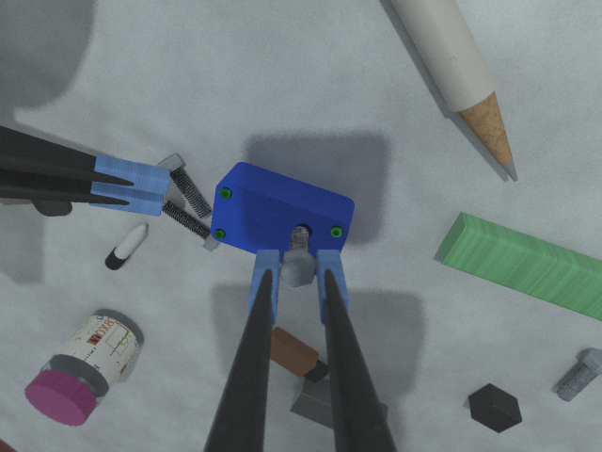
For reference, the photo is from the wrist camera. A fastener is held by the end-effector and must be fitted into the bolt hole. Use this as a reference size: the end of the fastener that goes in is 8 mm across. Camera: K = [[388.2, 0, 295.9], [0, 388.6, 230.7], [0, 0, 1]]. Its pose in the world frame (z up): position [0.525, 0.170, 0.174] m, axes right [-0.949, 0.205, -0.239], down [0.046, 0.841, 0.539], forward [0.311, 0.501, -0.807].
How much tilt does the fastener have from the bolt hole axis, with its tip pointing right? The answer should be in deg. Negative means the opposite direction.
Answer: -7
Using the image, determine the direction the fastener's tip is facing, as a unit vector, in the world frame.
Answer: [0.24, 0.17, -0.96]
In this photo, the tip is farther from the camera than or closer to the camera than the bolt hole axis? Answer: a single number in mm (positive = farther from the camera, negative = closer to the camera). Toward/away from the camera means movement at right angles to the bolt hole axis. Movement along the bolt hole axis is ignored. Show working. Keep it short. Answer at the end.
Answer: Tip at (300, 234), bolt hole at (303, 231)
Gap along the axis ≈ 10.2 mm
Pushed straight in, it lands at (305, 222)
Its miss has a component of 9.1 px closer to the camera
Scale that way ≈ 1.73 px/mm
Offset = 9.1 / 1.73 = 5.3 mm
=> -5.3
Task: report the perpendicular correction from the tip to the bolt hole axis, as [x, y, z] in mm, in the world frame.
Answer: [1.9, 5.0, 0.0]
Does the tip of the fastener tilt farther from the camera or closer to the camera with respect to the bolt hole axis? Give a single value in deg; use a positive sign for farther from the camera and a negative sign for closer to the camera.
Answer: +16
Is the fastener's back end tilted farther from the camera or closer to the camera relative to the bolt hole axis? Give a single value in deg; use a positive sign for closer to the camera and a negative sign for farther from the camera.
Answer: +16
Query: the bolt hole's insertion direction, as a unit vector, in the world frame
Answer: [0.00, 0.00, -1.00]
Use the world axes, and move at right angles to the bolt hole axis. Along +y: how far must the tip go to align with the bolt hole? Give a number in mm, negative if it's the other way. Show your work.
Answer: Move right ≈ 0.8 mm, along [-0.86, 0.51, 0.00]
Move farther from the camera ≈ 5.3 mm, along [0.51, 0.86, 0.00]
y: 0.8 × 0.51 + 5.3 × 0.86 = 5.0 mm
=> +5.0
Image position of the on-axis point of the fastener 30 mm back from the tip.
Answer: (298, 264)
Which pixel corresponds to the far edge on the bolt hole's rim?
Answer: (300, 238)
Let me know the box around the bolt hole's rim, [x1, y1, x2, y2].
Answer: [294, 223, 312, 239]
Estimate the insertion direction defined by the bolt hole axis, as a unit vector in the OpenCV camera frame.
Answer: [0.24, -0.54, 0.81]
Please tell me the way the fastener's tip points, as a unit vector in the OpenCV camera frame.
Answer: [0.03, -0.36, 0.93]
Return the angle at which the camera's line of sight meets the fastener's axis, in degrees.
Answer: 22°
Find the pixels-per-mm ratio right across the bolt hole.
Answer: 2.1
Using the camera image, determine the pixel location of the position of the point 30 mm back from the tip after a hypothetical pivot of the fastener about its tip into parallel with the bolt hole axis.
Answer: (282, 276)
